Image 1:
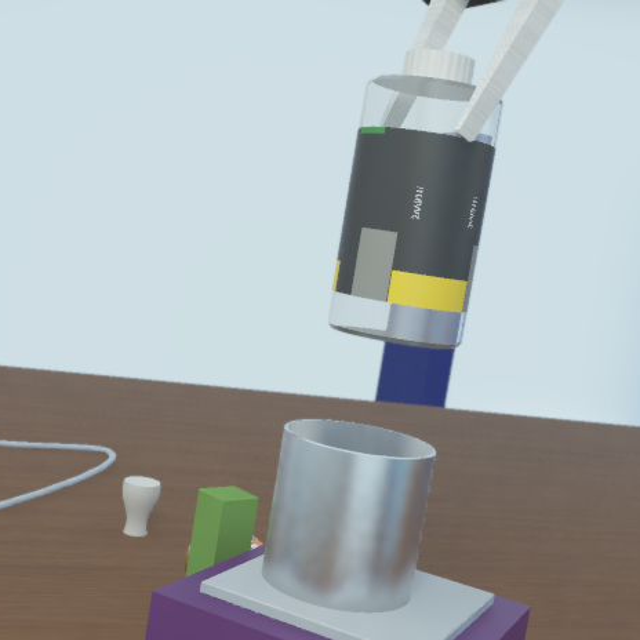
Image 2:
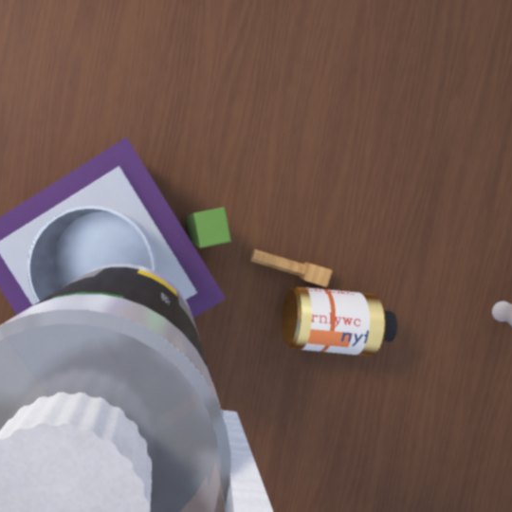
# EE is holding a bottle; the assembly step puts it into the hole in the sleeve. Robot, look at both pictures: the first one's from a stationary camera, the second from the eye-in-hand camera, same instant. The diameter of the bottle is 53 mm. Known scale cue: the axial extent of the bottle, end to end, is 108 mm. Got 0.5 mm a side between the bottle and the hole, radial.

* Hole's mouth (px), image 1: x=360, y=437
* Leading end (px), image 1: x=393, y=337
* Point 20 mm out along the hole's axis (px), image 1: x=368, y=384
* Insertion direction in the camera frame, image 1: [-0.16, 0.98, 0.10]
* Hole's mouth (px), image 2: x=90, y=269
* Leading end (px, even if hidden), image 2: x=123, y=334
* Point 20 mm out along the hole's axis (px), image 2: x=82, y=274
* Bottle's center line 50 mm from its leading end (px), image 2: x=106, y=378
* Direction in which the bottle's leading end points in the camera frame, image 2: [0.01, -0.07, 1.00]
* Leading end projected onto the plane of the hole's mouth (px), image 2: x=130, y=315
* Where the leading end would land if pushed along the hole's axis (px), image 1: x=377, y=427
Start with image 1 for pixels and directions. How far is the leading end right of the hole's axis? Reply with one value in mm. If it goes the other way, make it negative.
6
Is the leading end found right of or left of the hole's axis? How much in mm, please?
Right, 6 mm
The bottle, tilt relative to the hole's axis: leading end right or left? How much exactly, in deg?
0°
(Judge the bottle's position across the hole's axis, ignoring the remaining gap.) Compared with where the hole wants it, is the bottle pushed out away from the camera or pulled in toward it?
Pushed out
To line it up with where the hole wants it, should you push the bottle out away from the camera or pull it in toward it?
Pull in
